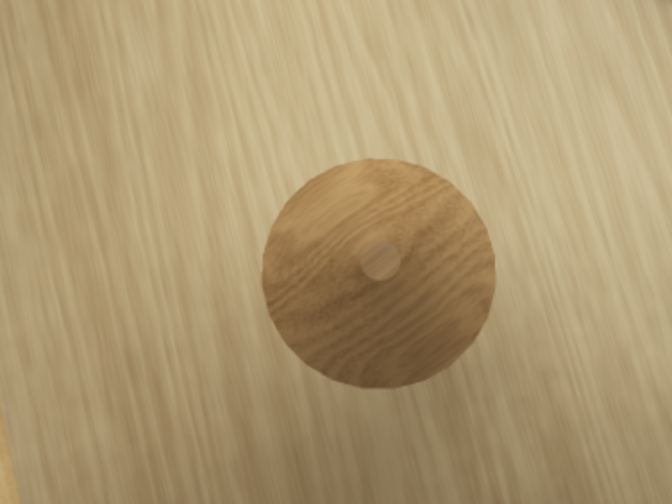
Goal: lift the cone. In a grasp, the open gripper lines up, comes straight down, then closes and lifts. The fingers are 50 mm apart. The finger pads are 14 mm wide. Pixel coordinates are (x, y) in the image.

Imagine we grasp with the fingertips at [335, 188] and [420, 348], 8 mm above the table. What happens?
It slips out of the fingers as they lift.
